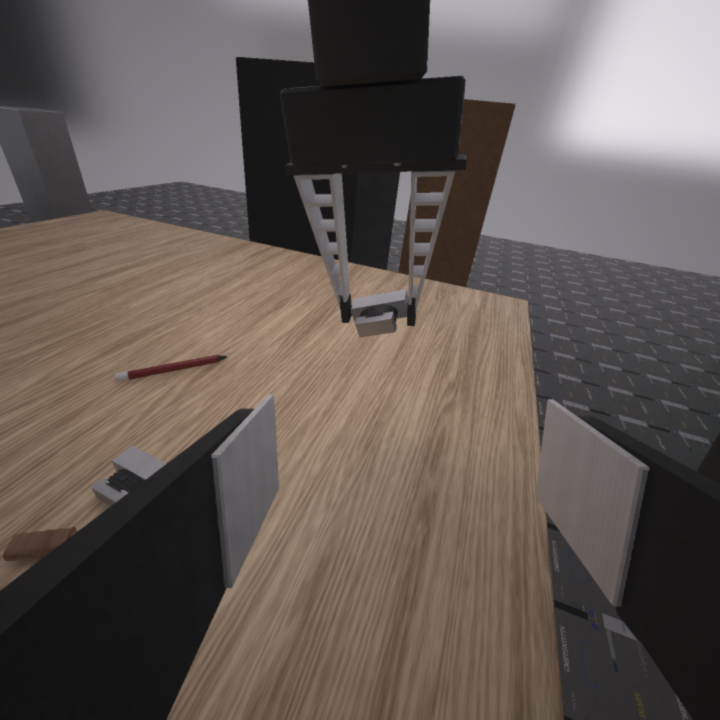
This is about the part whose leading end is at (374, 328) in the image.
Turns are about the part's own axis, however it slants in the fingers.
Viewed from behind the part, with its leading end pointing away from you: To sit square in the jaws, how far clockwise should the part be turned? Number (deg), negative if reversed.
-13
